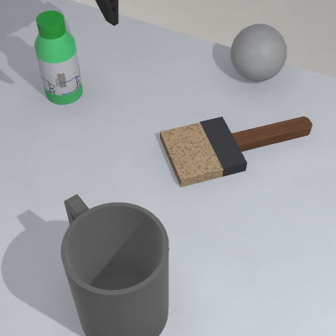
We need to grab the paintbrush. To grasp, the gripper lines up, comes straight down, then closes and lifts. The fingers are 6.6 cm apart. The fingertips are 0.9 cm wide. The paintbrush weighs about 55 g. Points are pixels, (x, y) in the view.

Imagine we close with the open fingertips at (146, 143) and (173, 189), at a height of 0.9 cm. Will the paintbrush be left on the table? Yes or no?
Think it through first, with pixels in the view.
Way in: clear.
Between the pads: nothing. They close 0.6 cm to the side of it.
Answer: Yes
